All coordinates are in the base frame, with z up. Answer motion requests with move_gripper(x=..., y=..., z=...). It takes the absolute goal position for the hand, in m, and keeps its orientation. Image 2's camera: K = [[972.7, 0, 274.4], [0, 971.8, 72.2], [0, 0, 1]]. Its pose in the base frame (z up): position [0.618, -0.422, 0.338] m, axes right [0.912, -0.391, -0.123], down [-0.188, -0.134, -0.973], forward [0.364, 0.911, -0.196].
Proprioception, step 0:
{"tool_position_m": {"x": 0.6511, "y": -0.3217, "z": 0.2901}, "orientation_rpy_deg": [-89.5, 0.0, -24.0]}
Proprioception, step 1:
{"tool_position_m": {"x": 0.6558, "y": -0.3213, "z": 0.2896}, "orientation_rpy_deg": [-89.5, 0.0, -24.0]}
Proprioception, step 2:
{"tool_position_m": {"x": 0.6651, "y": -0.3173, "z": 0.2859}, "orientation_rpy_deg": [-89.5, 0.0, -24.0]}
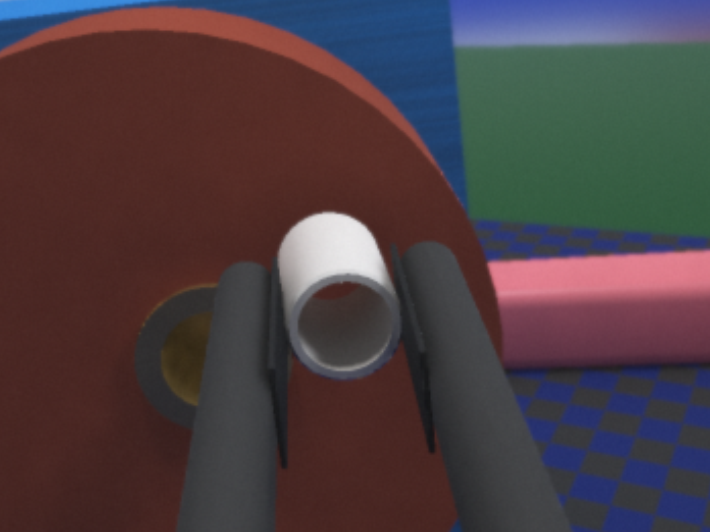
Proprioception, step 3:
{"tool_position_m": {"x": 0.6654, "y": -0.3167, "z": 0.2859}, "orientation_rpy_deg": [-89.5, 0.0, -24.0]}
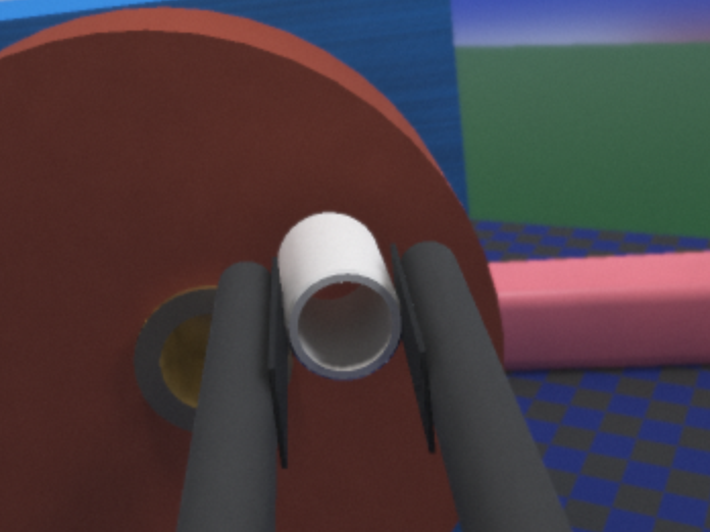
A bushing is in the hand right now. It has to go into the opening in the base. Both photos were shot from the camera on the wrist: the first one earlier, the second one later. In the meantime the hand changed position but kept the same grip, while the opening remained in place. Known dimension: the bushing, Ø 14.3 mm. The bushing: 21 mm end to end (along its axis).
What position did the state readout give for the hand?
{"x": 0.6654, "y": -0.3167, "z": 0.2859}
